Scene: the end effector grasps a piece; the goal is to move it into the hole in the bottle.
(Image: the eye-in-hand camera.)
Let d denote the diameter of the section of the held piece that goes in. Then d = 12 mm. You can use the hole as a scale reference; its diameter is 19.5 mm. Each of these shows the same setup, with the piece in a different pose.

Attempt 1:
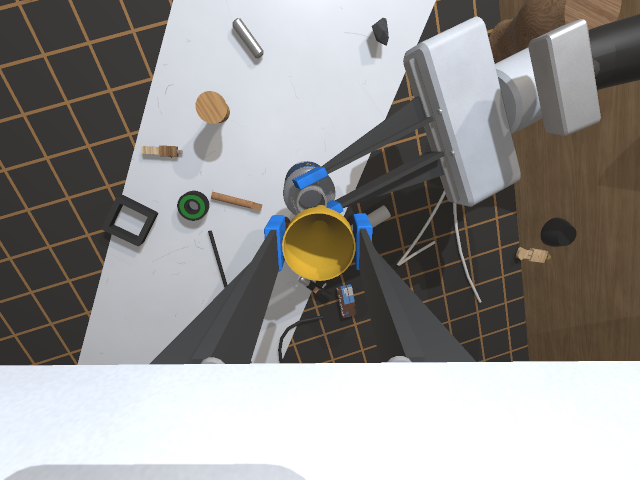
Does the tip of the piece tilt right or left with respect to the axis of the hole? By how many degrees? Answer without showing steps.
Right, 5°
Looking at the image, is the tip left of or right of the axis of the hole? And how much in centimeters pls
Right, 0.6 cm
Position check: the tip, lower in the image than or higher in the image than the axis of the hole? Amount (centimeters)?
Lower, 0.4 cm
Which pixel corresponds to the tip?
(320, 211)

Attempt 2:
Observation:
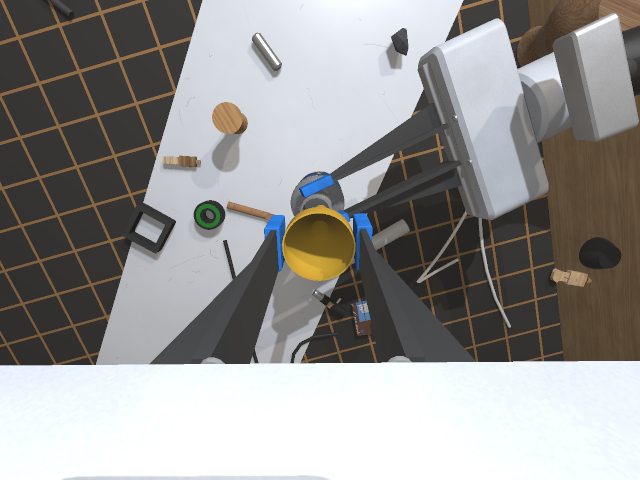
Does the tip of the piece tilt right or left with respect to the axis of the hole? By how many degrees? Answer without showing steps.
0°
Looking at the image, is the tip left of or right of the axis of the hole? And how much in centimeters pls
Right, 0.3 cm
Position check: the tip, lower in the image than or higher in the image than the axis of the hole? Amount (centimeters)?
0.0 cm
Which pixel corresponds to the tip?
(320, 211)

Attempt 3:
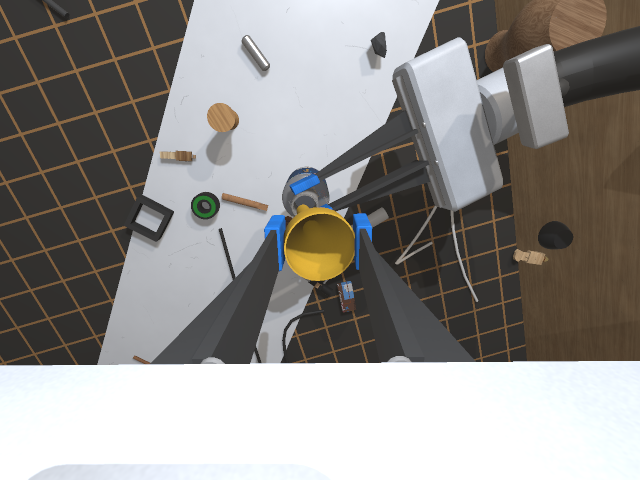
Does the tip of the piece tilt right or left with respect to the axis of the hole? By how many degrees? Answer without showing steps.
Left, 8°
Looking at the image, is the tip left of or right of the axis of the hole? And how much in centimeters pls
0.0 cm
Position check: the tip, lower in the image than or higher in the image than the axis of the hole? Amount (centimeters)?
Higher, 0.7 cm
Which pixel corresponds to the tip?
(303, 211)

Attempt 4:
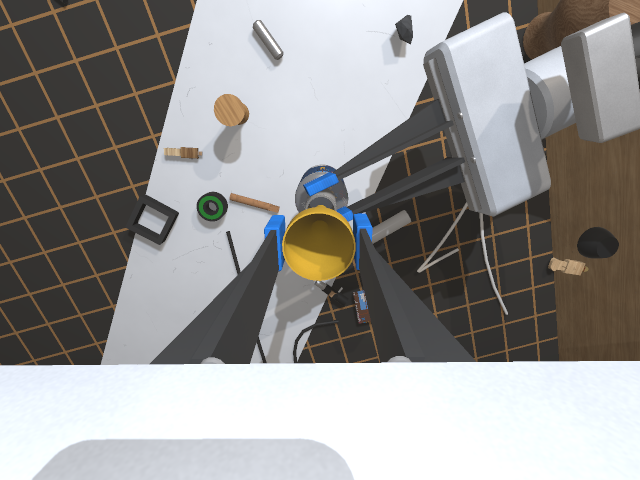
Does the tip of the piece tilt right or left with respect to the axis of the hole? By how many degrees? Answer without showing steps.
0°
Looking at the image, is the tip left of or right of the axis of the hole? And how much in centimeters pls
0.0 cm
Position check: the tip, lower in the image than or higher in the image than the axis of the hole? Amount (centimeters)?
0.0 cm
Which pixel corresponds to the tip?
(320, 211)

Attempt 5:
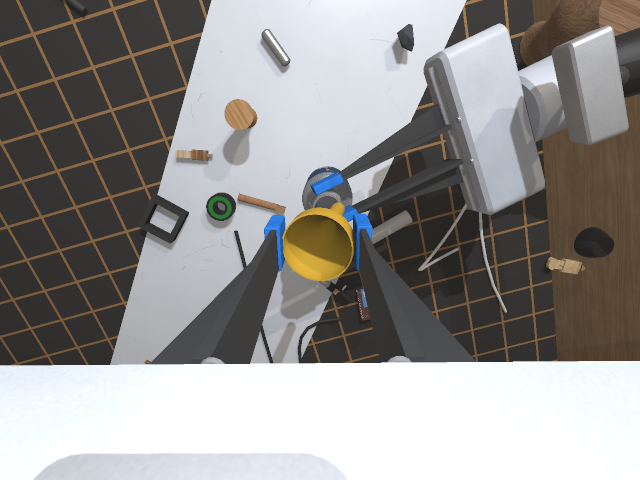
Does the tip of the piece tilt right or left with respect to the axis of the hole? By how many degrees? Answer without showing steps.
Right, 10°
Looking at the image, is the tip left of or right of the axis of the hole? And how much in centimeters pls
Right, 0.8 cm
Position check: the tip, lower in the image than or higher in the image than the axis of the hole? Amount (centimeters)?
Higher, 0.4 cm
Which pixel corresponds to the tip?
(338, 209)

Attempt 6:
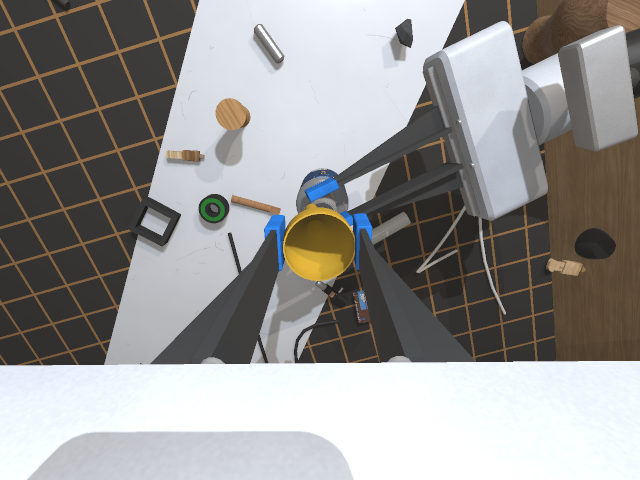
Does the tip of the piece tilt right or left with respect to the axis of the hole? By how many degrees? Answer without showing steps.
Left, 6°
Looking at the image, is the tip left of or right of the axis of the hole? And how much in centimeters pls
Left, 0.7 cm
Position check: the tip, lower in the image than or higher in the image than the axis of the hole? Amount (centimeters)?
Higher, 0.6 cm
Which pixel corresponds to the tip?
(311, 210)

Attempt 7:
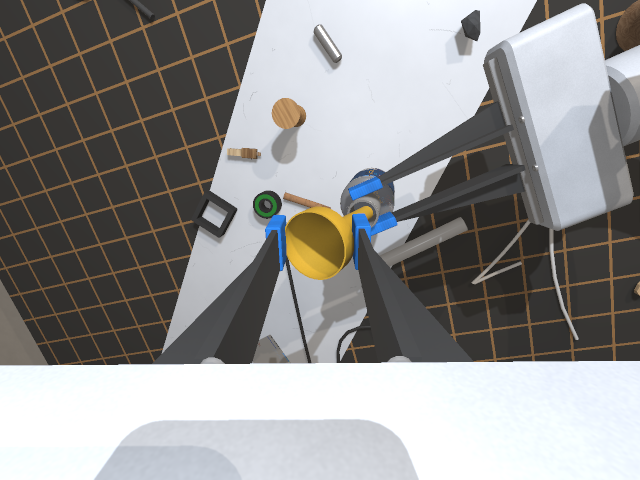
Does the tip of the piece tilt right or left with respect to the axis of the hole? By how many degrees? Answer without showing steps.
Right, 16°
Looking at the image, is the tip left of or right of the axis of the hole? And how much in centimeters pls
Right, 0.3 cm
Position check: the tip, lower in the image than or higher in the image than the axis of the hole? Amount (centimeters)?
Higher, 0.4 cm
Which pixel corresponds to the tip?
(366, 212)
